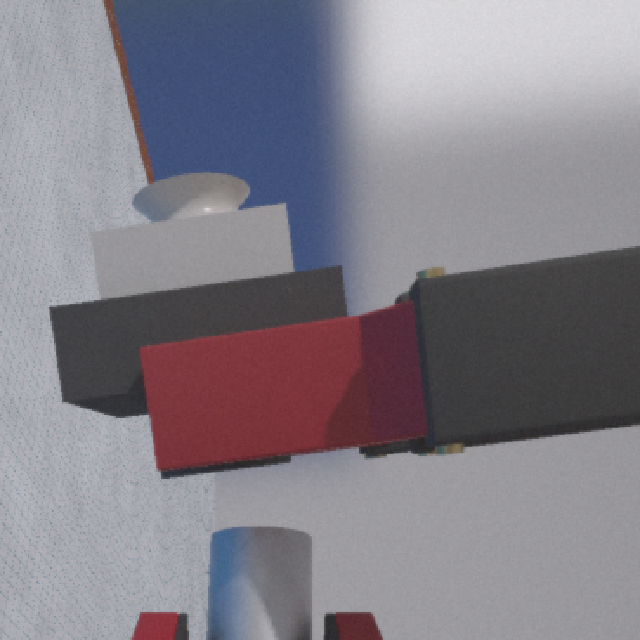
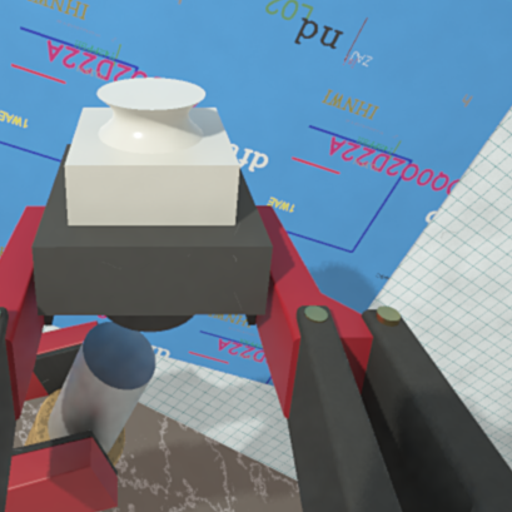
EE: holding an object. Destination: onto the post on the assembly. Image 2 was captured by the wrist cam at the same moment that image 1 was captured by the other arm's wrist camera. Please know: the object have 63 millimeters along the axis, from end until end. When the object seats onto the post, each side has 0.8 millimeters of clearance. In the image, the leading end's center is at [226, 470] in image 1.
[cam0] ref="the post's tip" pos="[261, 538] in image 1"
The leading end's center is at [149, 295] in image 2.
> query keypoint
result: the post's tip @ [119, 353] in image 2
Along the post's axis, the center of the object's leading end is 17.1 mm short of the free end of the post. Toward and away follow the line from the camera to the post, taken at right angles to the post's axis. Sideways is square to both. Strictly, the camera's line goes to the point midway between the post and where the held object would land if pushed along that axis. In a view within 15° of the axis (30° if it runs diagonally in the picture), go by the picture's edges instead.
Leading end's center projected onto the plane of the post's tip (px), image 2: [130, 332]
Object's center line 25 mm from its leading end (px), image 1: [212, 364]
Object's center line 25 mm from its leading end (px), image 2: [150, 222]
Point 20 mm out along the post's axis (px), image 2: [142, 309]
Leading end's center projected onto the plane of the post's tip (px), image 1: [224, 541]

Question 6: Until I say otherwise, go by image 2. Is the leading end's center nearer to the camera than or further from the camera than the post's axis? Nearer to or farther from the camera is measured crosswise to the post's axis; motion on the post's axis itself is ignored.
Further

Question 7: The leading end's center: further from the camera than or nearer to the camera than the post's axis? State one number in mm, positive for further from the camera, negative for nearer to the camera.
9

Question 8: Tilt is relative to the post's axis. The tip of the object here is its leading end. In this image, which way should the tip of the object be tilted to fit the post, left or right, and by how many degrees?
Left, 21 degrees

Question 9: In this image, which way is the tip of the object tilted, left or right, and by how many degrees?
Right, 21 degrees

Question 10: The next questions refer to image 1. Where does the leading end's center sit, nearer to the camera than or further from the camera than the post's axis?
Further

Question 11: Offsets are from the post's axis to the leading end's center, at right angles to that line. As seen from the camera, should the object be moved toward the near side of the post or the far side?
near
